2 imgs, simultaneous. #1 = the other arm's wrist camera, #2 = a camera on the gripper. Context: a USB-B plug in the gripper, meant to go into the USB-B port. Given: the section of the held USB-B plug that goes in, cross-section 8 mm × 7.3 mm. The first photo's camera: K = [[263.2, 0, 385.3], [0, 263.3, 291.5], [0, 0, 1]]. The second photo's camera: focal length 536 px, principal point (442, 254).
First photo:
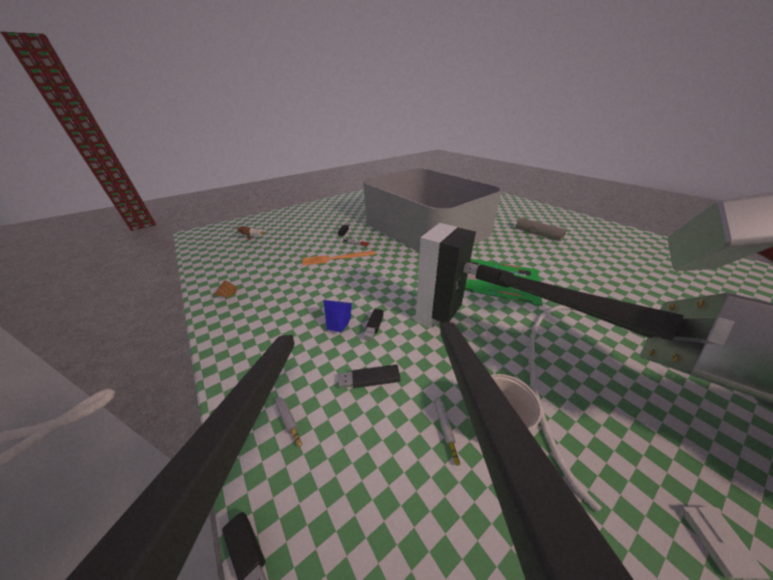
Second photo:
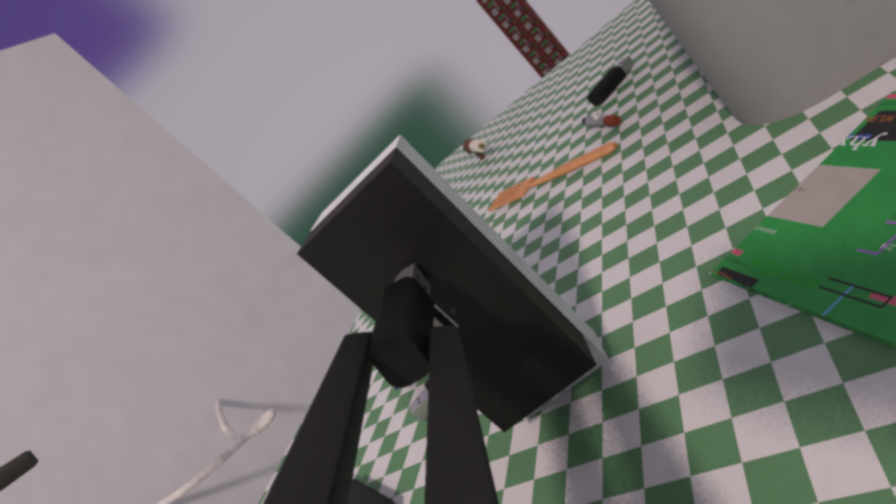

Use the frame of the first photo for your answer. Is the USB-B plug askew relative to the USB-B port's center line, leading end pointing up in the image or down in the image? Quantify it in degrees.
1° down
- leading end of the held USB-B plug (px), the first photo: (464, 267)
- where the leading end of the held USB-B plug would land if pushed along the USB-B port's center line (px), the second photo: (411, 277)
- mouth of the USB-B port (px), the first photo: (458, 283)
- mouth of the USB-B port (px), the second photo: (436, 324)
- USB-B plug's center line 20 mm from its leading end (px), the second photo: (406, 315)
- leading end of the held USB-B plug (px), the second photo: (411, 280)

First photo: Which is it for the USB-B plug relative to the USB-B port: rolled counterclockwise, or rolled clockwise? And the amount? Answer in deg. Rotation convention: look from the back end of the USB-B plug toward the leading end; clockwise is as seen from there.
11° clockwise
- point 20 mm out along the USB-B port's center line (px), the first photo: (479, 291)
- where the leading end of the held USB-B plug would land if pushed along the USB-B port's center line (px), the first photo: (463, 266)

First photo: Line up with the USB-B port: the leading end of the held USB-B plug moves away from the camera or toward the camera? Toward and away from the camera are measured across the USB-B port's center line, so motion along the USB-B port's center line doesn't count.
away

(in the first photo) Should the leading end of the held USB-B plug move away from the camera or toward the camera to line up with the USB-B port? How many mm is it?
4.0 mm away

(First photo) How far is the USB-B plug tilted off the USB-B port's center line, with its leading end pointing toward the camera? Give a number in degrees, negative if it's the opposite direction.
-1
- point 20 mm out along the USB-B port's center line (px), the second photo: (435, 364)
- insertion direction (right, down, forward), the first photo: [-0.82, -0.33, 0.47]

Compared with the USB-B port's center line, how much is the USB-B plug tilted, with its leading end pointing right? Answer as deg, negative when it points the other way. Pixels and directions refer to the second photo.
+1

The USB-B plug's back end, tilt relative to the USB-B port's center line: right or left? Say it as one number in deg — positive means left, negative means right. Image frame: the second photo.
+1
